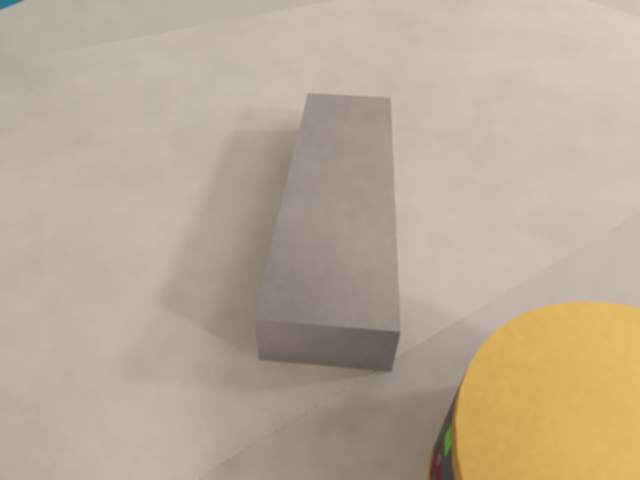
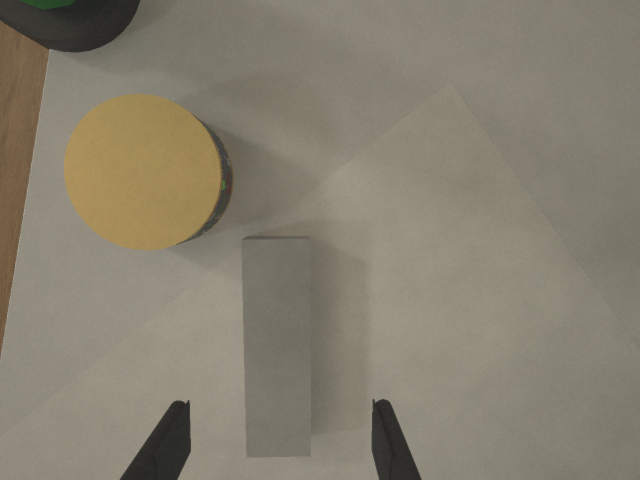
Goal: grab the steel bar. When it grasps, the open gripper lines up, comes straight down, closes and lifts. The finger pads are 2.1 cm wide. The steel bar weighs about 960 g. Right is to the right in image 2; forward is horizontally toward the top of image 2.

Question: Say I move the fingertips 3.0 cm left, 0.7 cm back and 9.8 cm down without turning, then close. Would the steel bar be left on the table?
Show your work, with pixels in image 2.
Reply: Open fingertips: [193, 344] and [300, 343]
Their height above the table: 0.9 cm
Way in: a finger hits the steel bar at [301, 335].
Answer: Yes.
